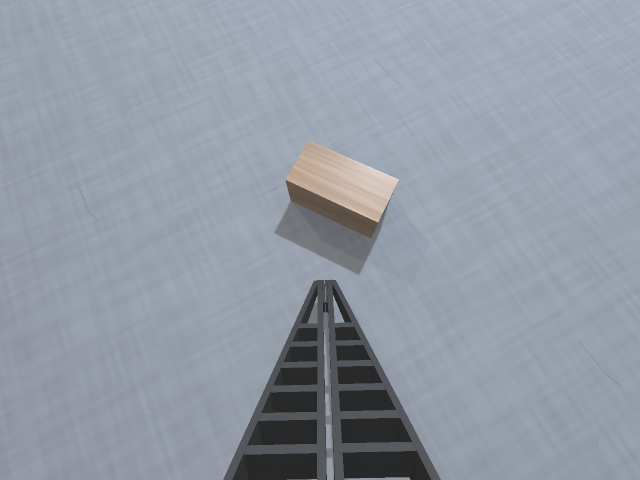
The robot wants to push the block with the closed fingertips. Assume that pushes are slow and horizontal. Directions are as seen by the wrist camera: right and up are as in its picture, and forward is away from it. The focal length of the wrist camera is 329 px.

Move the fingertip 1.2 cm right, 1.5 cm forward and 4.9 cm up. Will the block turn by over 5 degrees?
Yes

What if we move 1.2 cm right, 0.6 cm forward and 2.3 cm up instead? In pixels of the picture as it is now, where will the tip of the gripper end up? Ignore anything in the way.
(349, 234)

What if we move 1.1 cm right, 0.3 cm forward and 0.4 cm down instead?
(348, 291)

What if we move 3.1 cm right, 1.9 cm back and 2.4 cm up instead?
(401, 231)
